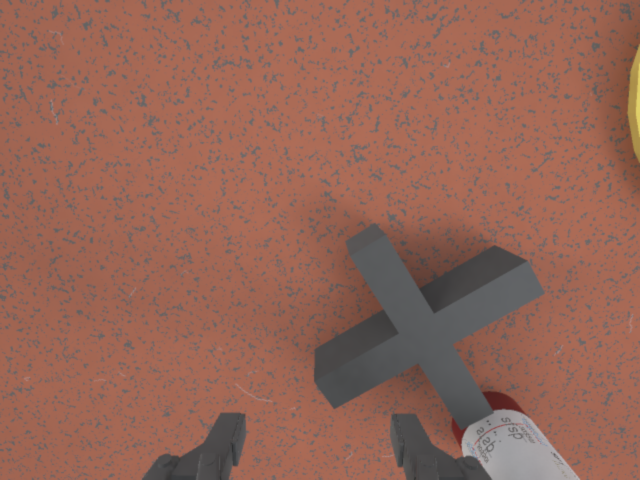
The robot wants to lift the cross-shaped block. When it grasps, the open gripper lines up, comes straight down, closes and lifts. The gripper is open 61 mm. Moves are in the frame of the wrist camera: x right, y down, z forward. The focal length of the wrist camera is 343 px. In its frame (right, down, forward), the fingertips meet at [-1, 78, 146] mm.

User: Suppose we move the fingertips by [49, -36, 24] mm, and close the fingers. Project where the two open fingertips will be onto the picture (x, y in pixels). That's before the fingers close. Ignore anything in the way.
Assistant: [356, 325] and [479, 326]

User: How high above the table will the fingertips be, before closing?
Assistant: 15 mm

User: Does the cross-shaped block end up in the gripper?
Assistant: Yes.

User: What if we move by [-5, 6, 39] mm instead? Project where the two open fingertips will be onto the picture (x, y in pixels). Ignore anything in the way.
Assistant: [251, 395] and [365, 396]

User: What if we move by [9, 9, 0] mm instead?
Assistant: [267, 444] and [410, 445]

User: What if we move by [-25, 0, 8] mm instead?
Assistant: [193, 414] and [330, 415]
